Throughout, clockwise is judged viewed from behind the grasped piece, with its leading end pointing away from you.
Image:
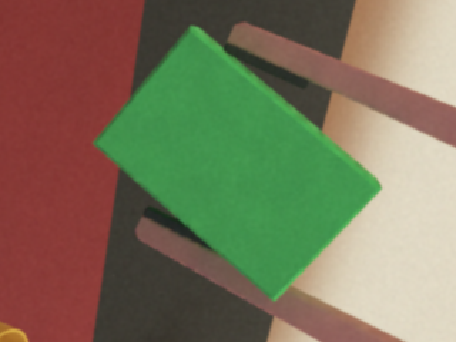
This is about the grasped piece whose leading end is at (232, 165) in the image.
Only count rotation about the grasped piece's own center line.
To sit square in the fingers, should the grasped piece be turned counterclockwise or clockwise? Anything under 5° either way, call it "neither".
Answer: clockwise

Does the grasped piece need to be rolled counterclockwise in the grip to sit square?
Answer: no
